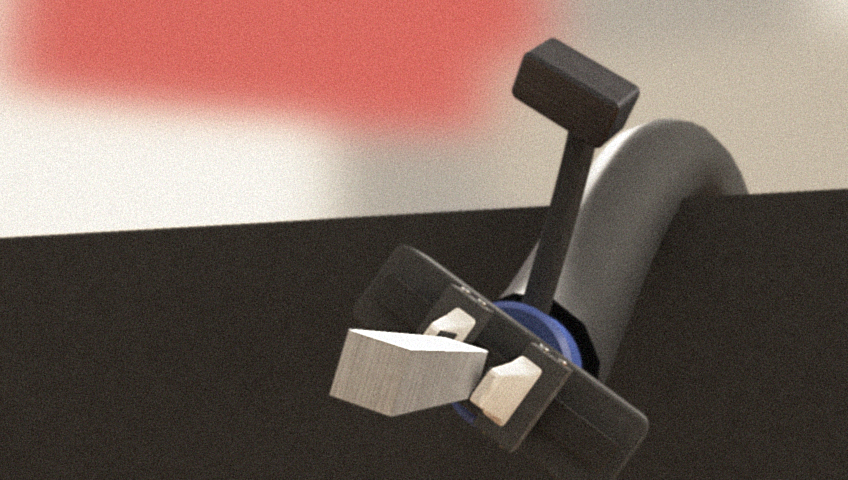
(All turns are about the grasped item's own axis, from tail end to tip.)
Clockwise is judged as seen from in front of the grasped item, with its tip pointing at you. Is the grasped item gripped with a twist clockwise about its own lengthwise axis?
No

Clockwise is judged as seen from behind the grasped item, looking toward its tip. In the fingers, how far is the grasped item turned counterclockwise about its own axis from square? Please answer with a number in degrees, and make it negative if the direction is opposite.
-20

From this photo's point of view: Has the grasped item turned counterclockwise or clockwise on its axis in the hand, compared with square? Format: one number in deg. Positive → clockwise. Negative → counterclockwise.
-20
